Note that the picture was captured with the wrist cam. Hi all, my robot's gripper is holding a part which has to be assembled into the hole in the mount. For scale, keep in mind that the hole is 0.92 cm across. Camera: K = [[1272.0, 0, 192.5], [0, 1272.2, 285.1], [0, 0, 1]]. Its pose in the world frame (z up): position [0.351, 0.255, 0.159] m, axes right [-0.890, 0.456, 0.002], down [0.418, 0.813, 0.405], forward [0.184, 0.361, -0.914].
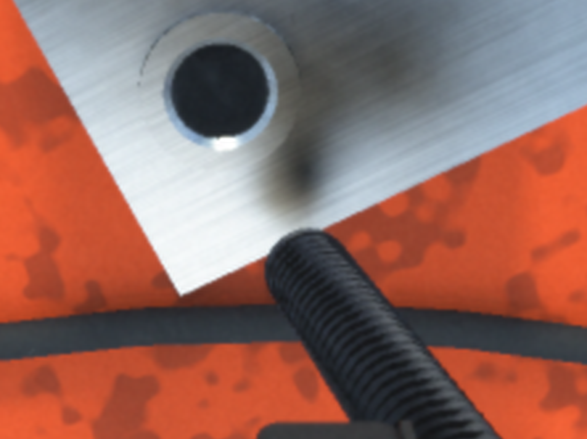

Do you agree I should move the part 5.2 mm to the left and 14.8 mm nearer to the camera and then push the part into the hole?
Not yet. Swing the part's tail end 11° to the left, pivoting on its tip. Then make that move, and push it straight in.
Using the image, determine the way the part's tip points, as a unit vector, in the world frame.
[0.17, -0.08, -0.98]
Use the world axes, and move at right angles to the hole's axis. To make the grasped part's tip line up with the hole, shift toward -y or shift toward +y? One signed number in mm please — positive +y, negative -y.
-15.7
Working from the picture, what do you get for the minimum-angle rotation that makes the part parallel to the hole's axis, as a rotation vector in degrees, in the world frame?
[4, 10, 0]
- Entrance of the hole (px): (220, 94)
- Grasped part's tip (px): (304, 266)
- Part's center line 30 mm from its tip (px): (420, 428)
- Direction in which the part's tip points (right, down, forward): [-0.19, -0.39, 0.90]
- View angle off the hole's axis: 15°
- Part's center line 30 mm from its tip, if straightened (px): (340, 436)
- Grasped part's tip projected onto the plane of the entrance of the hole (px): (297, 232)
